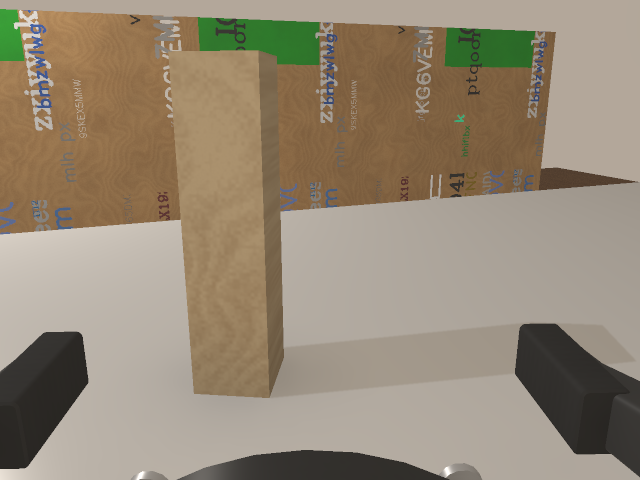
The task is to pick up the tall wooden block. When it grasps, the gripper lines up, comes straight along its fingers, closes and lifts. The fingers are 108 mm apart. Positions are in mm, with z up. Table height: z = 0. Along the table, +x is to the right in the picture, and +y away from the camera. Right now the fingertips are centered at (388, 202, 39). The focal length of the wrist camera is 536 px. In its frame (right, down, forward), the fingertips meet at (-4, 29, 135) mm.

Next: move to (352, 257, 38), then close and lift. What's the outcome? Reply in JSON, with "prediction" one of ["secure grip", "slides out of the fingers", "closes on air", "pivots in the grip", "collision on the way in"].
{"prediction": "secure grip"}
